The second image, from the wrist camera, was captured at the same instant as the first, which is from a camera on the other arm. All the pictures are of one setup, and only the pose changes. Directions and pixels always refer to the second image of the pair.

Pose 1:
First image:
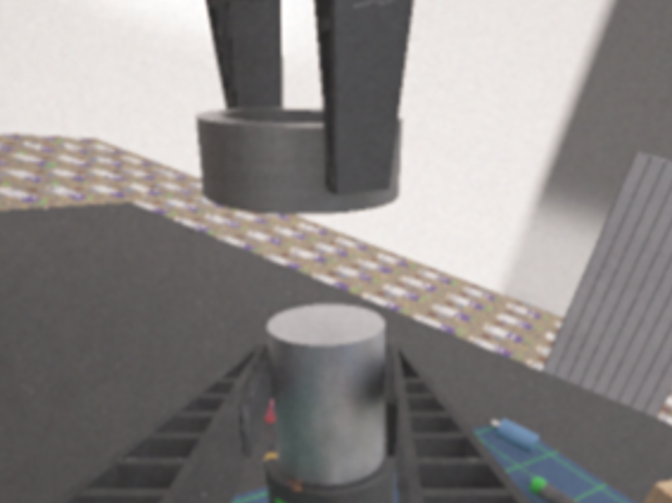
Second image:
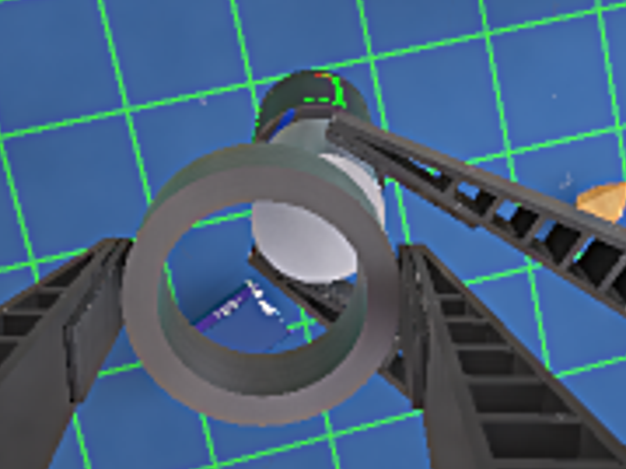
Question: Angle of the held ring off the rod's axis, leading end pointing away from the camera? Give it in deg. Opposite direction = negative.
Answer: 0
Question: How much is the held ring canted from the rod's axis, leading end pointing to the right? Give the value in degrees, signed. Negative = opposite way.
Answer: -3
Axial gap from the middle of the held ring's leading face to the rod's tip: 27 mm

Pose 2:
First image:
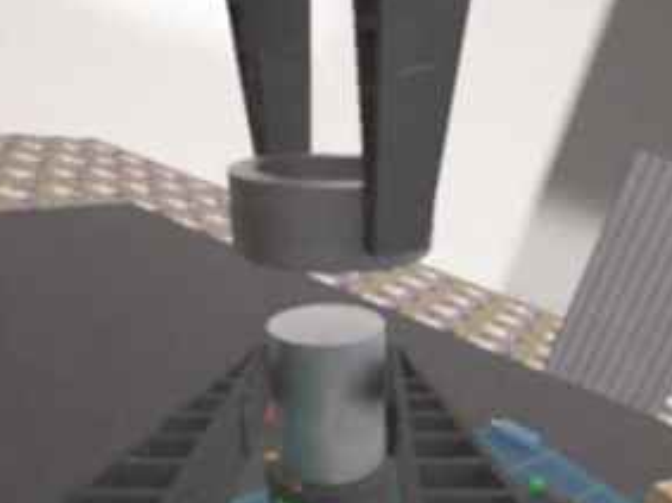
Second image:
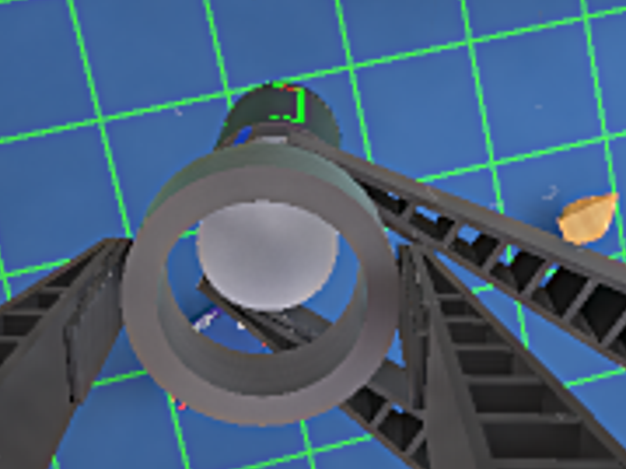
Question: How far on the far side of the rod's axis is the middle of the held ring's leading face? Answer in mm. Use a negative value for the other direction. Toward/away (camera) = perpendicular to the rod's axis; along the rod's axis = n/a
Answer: -2
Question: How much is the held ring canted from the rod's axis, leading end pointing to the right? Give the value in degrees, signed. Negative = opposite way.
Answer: -2
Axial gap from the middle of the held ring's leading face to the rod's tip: 18 mm

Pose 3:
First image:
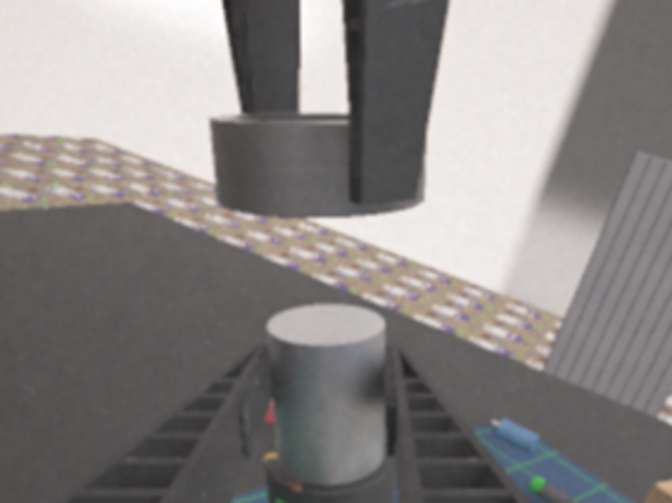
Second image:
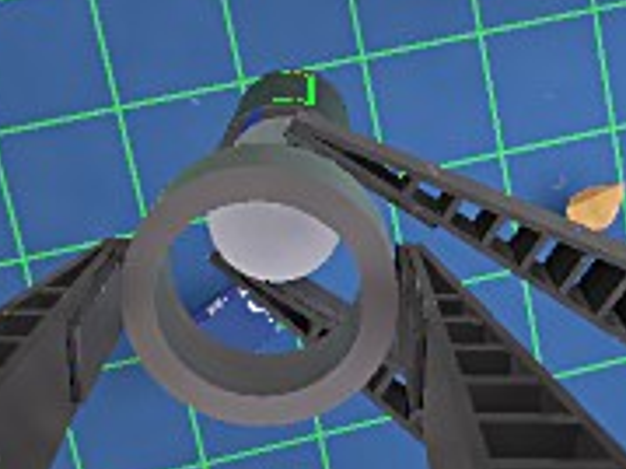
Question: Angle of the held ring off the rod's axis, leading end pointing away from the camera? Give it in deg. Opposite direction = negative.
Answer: 0
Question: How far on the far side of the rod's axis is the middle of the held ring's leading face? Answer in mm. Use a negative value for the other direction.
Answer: 0
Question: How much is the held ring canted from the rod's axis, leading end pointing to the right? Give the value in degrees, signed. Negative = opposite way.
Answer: 0
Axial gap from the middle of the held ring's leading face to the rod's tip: 27 mm

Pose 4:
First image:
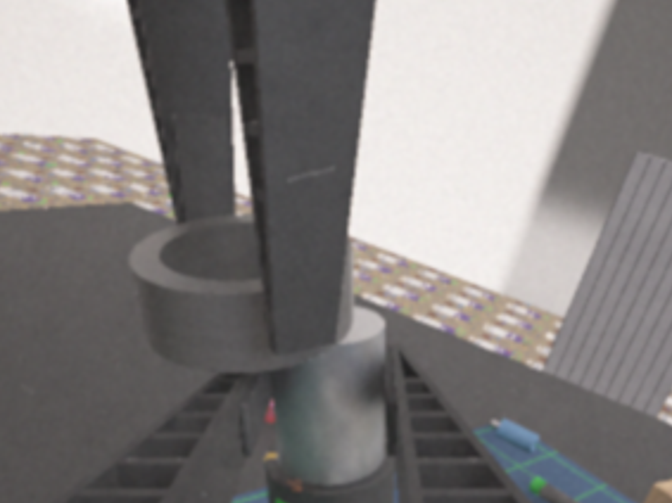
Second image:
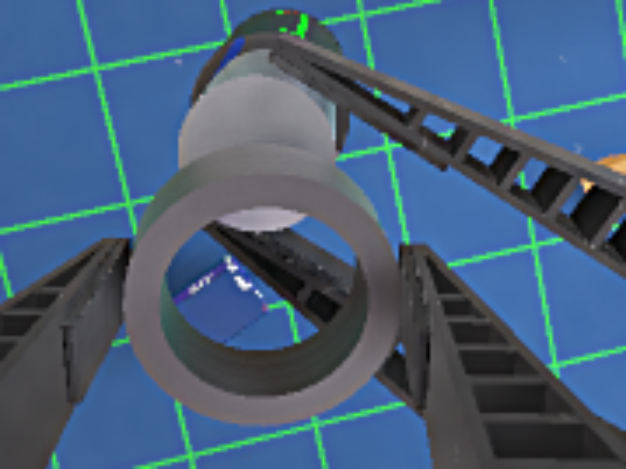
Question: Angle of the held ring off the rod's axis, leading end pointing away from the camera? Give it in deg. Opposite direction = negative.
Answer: -2
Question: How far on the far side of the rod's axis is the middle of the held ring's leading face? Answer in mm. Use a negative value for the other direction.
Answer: 17
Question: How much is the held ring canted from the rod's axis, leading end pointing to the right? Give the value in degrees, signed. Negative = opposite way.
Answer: -7
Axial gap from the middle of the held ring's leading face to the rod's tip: 4 mm

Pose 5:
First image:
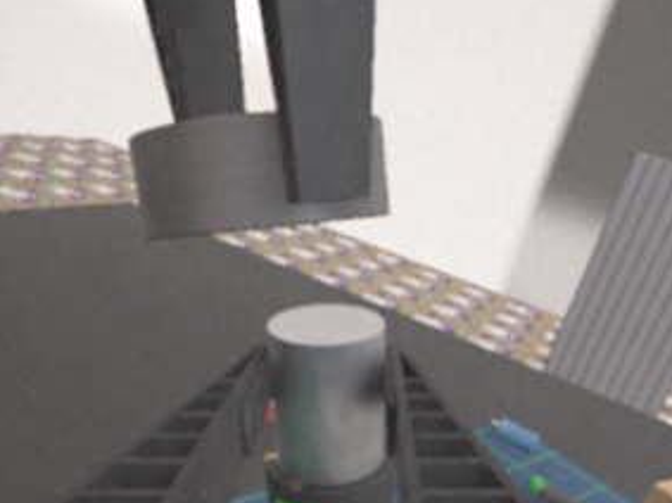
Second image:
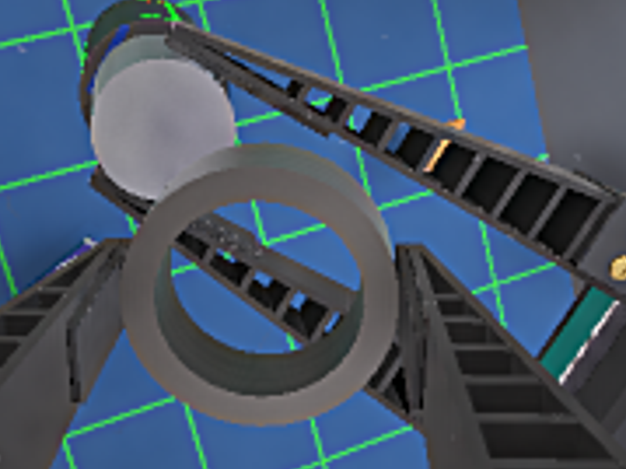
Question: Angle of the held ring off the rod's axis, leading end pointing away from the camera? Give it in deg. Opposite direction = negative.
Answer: 4
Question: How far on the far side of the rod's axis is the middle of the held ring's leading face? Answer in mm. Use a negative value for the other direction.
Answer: 21
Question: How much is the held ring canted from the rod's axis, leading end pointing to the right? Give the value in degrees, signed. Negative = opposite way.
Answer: 12
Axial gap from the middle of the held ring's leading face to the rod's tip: 26 mm

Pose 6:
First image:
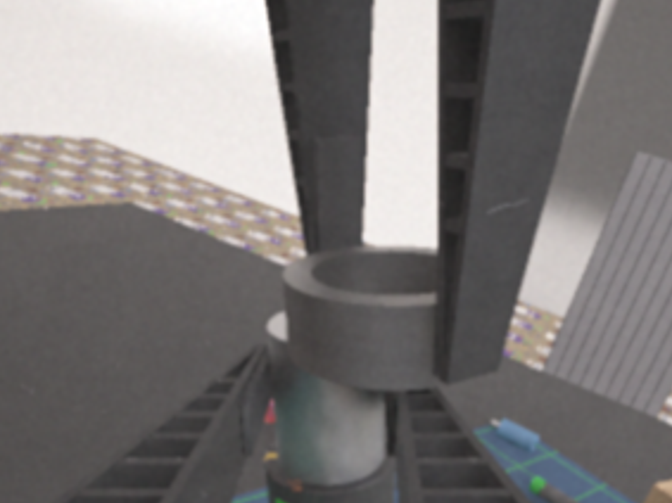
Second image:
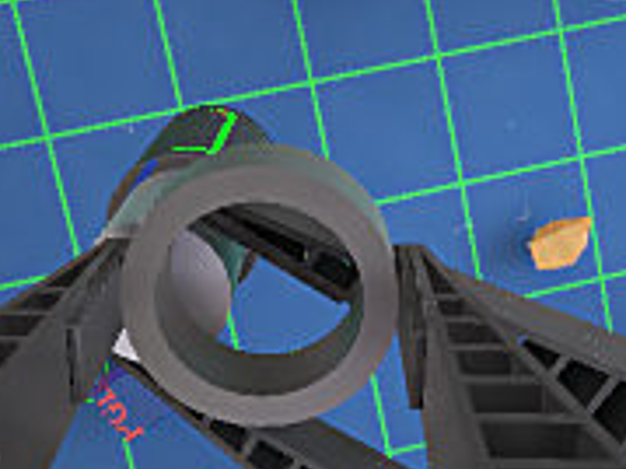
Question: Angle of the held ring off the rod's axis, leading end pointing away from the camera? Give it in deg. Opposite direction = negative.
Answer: 0
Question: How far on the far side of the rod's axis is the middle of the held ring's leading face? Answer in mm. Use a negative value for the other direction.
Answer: -11
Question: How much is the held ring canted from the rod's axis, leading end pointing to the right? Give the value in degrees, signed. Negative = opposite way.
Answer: 0
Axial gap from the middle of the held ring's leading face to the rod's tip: 0 mm
